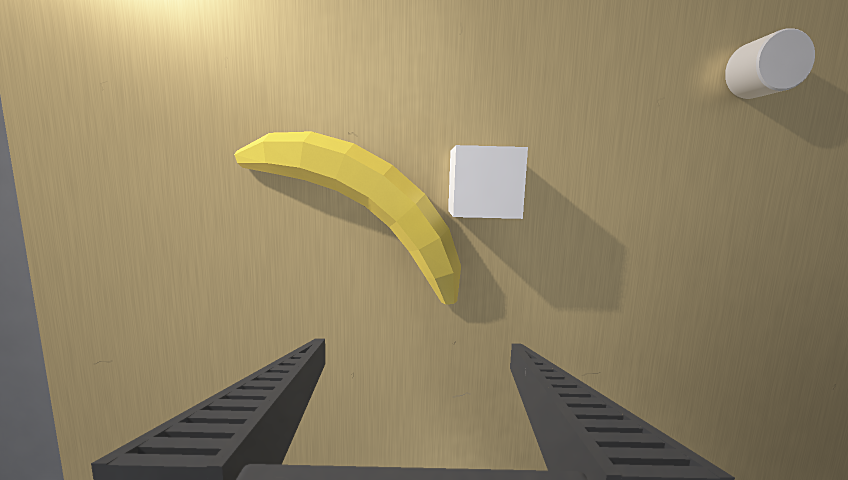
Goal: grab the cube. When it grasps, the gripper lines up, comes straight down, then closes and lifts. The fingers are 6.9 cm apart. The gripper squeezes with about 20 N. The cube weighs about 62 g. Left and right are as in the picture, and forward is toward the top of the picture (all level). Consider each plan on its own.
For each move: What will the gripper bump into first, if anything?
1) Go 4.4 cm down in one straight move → Nothing
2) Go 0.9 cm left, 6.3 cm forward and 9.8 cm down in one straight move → The cube
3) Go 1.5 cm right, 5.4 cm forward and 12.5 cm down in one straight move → The cube
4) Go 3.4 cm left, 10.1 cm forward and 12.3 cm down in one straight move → The banana
